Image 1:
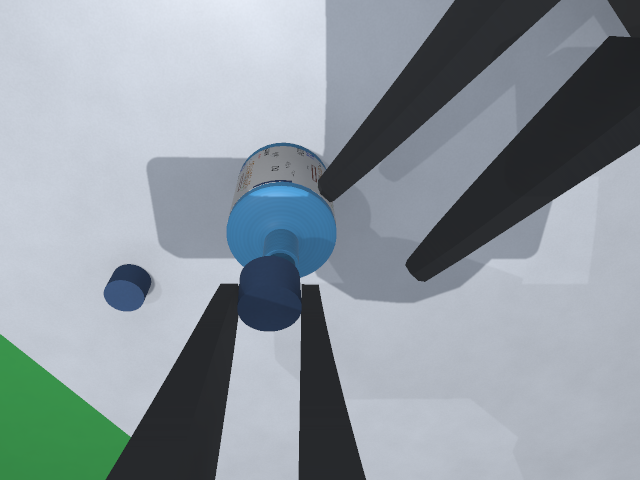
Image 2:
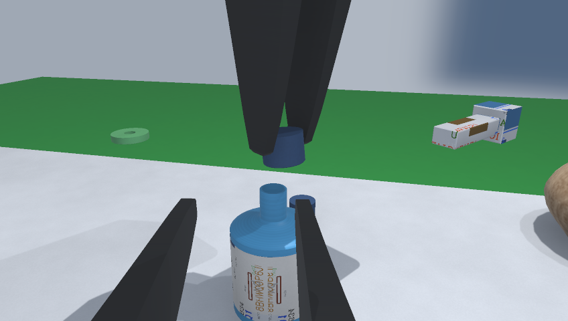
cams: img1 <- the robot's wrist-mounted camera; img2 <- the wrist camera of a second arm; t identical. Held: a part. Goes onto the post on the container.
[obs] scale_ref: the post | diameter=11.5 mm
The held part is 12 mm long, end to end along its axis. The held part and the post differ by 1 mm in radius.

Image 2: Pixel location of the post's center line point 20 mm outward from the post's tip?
(272, 142)
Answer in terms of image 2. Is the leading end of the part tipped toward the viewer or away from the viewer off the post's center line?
Toward
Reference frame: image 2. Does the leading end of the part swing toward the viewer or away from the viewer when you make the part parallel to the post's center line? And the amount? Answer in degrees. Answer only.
2° away
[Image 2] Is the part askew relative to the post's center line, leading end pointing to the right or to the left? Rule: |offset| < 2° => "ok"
Right
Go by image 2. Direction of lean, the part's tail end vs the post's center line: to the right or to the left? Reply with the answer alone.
Left
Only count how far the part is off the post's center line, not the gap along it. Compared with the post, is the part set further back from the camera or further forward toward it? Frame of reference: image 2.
Further forward
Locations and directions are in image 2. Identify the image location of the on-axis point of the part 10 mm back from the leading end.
(282, 137)
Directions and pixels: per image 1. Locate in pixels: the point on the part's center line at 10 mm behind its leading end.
(269, 303)
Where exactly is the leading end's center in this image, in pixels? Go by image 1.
(270, 278)
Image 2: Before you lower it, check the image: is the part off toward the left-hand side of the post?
No
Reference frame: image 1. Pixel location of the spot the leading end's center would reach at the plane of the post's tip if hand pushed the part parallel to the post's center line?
(271, 254)
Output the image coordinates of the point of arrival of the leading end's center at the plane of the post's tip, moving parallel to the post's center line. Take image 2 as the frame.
(284, 189)
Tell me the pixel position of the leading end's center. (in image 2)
(284, 161)
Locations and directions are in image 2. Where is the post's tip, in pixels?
(273, 188)
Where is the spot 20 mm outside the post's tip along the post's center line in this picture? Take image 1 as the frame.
(278, 306)
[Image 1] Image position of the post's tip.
(280, 265)
